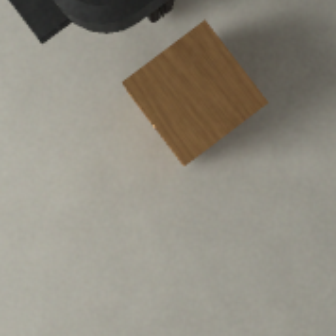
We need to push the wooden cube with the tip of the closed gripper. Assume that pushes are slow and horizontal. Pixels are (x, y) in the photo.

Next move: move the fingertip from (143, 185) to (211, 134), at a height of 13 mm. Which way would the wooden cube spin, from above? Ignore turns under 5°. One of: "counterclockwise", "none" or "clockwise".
counterclockwise
